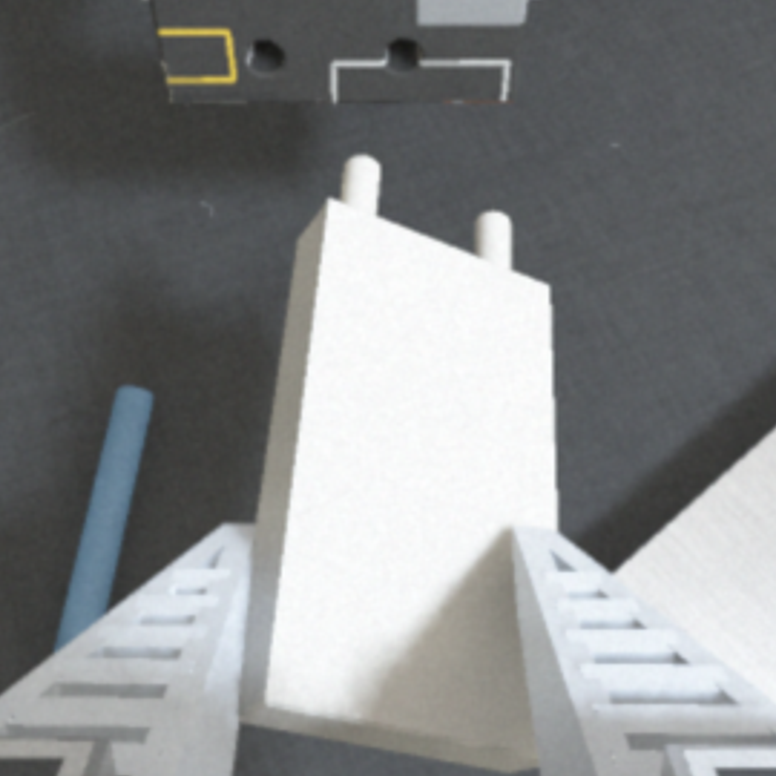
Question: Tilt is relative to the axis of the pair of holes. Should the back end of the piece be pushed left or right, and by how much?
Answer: Right, 3.7°
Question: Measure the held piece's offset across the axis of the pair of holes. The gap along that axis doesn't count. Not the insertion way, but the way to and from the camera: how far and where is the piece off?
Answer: 6.3 mm too far from the camera
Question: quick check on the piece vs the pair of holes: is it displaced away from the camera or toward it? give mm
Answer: away from the camera, 6.3 mm
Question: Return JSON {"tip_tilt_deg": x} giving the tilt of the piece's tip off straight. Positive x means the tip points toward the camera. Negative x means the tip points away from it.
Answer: {"tip_tilt_deg": 9.3}
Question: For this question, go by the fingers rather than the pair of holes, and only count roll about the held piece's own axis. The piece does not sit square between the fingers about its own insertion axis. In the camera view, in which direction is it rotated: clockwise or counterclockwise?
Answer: Clockwise
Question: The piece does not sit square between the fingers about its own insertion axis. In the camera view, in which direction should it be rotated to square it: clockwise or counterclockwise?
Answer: Counterclockwise
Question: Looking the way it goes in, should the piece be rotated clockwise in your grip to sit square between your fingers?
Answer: No
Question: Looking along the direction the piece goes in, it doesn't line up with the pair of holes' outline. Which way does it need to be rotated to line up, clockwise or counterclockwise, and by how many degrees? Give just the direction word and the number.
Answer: counterclockwise 28.8
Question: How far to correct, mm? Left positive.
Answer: 14.4 mm
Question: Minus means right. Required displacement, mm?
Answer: 14.4 mm
